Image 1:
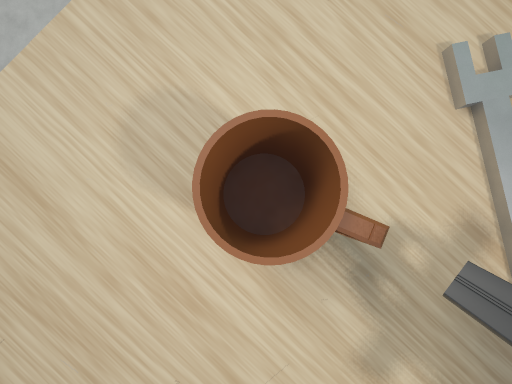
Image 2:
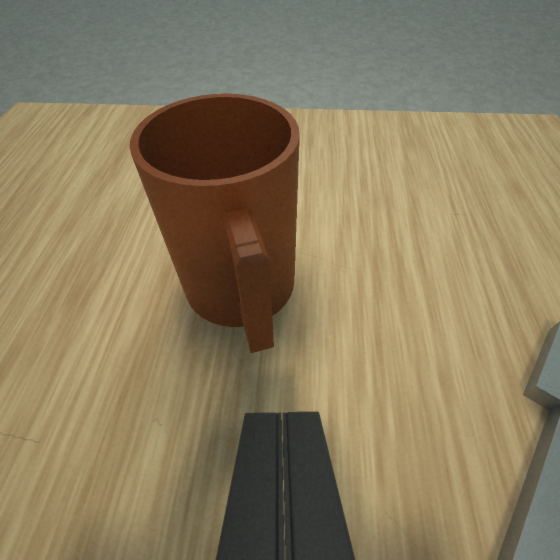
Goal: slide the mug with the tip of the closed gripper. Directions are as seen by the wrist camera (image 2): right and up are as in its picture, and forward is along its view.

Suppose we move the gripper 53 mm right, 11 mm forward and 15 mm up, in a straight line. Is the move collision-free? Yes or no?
Yes

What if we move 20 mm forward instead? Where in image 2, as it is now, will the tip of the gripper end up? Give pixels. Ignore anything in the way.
(281, 407)

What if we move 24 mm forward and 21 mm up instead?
(281, 345)

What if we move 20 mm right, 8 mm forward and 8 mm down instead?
(343, 446)
